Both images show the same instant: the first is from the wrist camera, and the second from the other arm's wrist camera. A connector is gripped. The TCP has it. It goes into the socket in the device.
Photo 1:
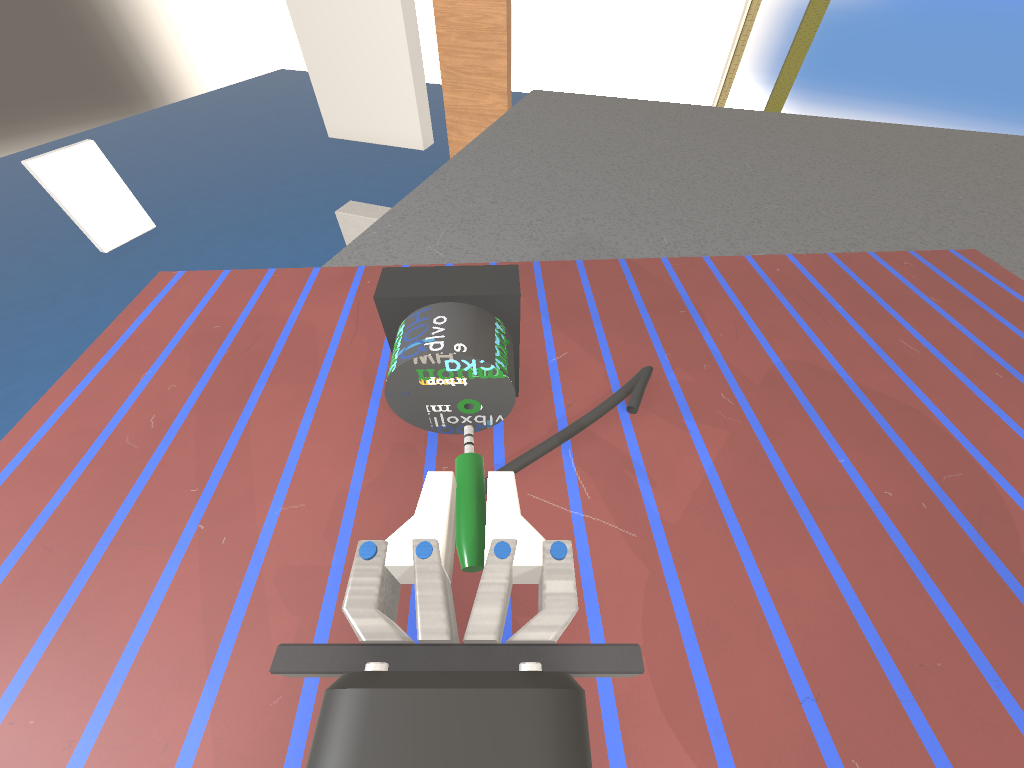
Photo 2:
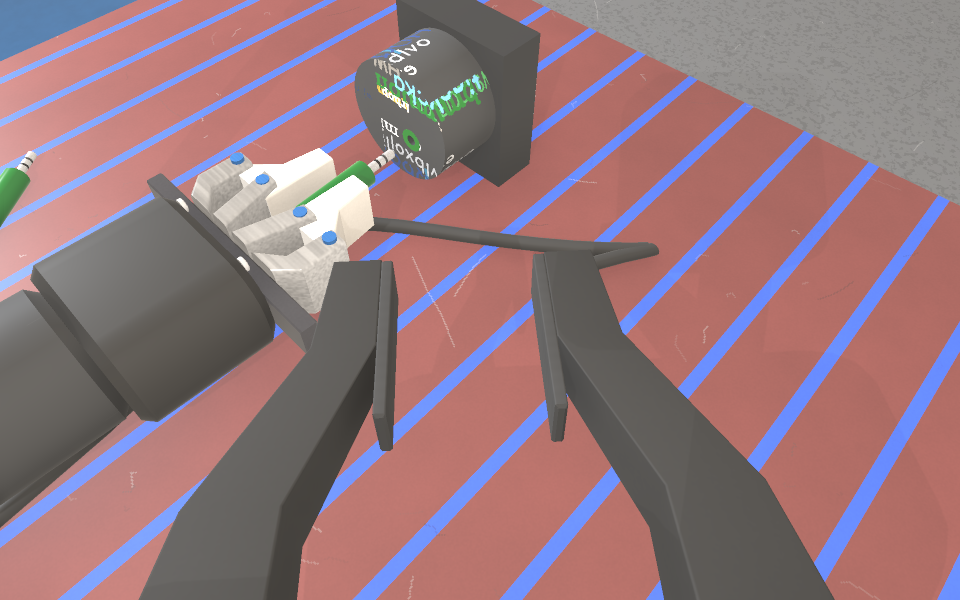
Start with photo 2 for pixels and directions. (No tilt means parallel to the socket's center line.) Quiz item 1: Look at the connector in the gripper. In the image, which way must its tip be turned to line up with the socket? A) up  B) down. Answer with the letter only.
B
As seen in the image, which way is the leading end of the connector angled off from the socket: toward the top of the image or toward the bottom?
top
